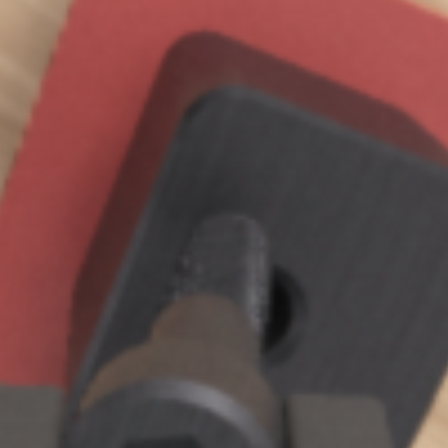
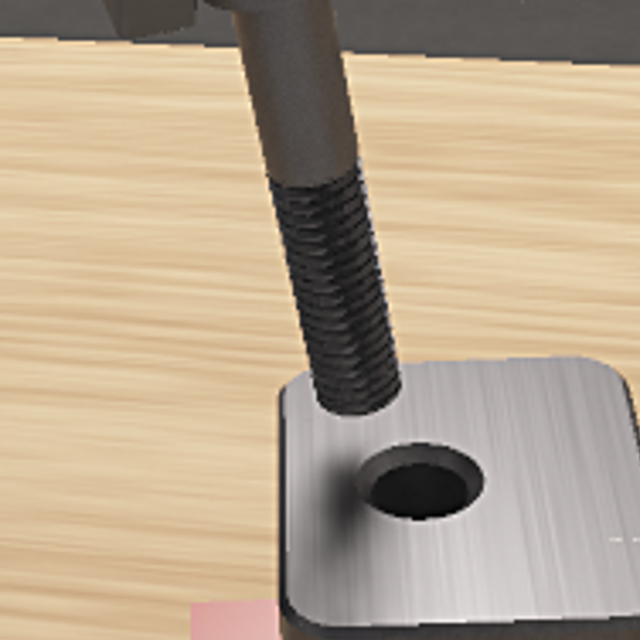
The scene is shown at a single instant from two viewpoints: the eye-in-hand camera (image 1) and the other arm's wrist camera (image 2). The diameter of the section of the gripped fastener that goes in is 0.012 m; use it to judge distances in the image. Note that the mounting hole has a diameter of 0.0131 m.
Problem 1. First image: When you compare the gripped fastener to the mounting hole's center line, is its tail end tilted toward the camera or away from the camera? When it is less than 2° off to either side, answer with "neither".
toward

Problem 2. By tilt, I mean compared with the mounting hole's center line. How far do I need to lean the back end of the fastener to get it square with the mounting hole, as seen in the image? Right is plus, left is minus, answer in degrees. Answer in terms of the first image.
8°

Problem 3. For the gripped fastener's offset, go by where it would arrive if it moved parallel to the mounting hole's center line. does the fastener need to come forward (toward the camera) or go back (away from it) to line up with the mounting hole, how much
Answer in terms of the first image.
back, 12.0 mm

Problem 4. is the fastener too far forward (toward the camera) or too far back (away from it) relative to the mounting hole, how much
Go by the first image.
too far forward, 12.0 mm

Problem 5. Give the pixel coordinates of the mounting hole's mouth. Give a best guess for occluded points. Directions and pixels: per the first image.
x=248, y=317

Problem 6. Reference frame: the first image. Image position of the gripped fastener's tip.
x=228, y=255

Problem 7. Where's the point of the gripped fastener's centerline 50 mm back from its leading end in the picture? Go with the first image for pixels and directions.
x=192, y=395

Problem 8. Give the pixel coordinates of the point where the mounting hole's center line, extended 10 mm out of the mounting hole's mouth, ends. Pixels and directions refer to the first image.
x=255, y=342

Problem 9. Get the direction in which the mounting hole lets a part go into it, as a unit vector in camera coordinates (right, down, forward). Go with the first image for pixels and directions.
[-0.11, -0.35, 0.93]

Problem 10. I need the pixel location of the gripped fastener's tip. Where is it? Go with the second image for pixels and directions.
x=359, y=391

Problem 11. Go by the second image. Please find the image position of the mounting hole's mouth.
x=420, y=480

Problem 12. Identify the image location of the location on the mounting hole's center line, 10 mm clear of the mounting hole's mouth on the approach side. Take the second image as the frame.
x=420, y=419

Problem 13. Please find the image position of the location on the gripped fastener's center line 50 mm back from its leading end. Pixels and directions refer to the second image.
x=291, y=53

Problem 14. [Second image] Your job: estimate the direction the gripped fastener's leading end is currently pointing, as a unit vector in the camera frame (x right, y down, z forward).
[0.20, 0.71, 0.68]

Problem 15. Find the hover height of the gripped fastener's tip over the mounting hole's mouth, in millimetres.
8.3 mm

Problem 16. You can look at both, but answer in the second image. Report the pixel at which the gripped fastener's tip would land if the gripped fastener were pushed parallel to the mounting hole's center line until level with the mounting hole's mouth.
x=360, y=441

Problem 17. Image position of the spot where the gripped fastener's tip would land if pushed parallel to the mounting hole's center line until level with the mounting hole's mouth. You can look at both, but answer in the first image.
x=223, y=238

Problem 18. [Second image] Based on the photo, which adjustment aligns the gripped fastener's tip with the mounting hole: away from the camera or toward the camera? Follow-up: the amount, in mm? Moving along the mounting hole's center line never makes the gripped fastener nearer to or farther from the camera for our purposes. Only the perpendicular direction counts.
toward, 9.0 mm

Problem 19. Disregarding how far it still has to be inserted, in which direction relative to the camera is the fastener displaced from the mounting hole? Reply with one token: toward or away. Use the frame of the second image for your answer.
away
